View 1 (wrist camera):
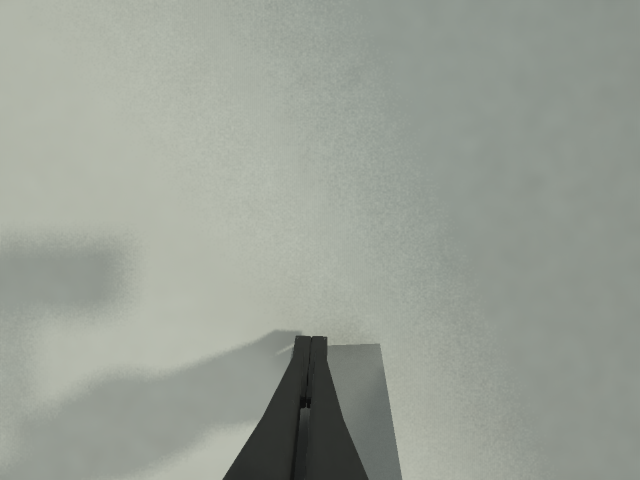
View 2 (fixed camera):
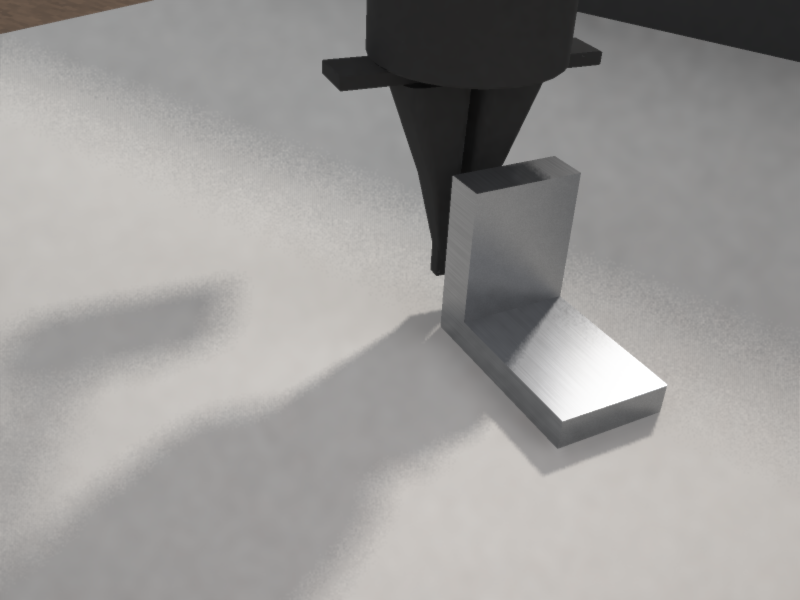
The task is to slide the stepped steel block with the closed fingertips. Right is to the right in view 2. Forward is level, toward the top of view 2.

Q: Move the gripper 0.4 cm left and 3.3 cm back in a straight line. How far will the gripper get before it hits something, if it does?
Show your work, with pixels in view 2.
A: Path of the gripper's tip: (448, 270) to (444, 309)
Height above the table: 1.6 cm to 1.6 cm
After 0.9 cm, a finger hits the stepped steel block at (502, 166).
Answer: About 0.9 cm
